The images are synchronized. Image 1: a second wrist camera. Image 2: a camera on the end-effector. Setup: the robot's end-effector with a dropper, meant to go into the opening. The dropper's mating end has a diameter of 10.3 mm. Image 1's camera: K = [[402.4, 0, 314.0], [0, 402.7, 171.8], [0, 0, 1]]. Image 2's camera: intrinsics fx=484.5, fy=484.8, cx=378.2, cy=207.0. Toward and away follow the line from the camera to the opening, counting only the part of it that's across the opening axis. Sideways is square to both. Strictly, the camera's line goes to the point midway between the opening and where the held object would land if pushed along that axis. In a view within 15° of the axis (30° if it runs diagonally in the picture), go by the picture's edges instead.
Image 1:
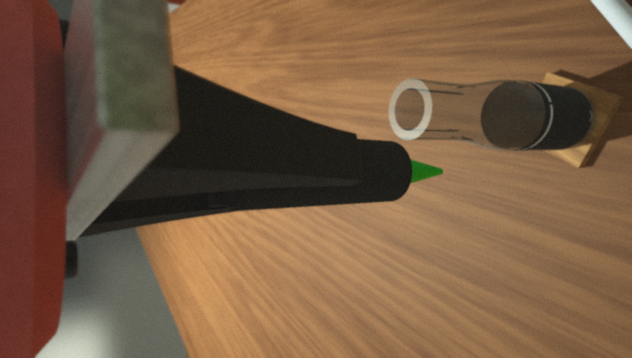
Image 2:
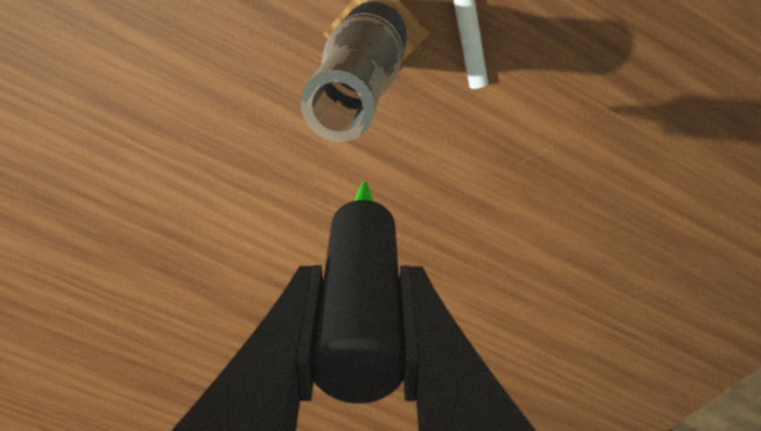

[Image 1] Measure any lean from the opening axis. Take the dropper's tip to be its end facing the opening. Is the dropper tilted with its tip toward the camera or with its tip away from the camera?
It's tilted 6° with its tip away from the camera.
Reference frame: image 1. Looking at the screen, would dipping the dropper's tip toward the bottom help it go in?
No
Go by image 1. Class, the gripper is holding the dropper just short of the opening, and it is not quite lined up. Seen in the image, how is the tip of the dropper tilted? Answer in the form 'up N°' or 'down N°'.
down 2°
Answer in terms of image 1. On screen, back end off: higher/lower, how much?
Higher, 2°
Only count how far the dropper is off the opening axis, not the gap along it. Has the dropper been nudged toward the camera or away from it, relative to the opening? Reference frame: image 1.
Toward it
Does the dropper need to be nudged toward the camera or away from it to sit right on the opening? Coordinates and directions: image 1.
Away from it
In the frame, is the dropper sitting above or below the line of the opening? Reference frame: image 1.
Below
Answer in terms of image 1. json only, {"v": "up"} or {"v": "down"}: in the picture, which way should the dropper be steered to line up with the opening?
{"v": "up"}
